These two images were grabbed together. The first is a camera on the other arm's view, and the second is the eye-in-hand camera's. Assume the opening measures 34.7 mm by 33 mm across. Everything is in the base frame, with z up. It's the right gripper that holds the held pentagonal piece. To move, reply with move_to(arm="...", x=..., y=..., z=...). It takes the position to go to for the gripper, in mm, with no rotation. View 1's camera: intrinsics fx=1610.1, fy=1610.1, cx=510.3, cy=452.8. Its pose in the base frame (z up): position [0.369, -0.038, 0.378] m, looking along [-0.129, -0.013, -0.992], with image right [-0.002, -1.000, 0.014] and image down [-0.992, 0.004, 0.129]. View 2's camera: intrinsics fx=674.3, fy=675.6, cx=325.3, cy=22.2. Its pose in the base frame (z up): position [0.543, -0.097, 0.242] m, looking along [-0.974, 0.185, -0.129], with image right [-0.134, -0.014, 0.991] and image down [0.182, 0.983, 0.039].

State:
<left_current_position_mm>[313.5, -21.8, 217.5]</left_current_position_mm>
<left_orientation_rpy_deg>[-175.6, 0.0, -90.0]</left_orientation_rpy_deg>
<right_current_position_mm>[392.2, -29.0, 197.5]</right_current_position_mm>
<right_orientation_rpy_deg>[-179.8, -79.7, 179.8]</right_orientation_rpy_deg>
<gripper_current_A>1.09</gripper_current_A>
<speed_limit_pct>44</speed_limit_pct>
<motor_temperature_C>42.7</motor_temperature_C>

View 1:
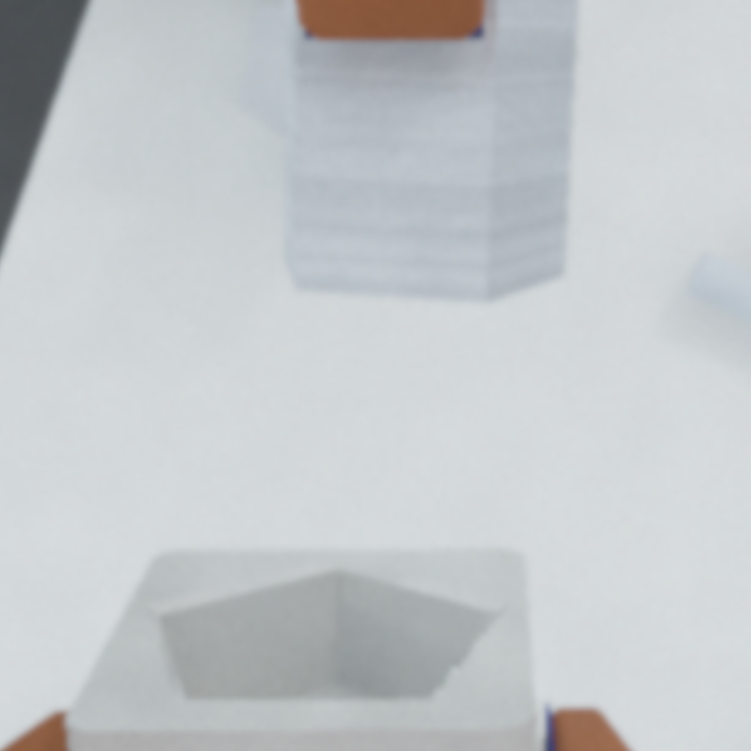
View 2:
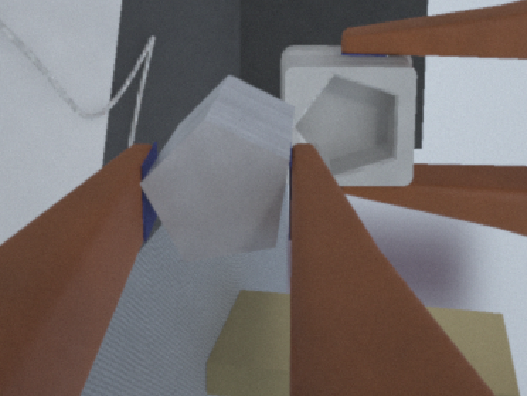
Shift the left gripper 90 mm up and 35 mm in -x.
move_to(arm="left", x=278.5, y=-21.8, z=307.5)
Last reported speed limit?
44%
